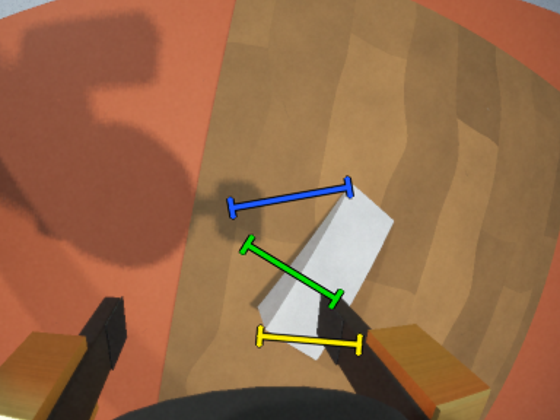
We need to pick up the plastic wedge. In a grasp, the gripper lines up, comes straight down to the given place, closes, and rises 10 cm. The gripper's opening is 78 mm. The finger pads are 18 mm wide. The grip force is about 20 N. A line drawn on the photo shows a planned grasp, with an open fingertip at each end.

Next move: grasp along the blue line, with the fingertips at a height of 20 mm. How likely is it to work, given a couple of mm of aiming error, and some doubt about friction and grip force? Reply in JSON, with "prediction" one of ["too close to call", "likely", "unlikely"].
{"prediction": "unlikely"}
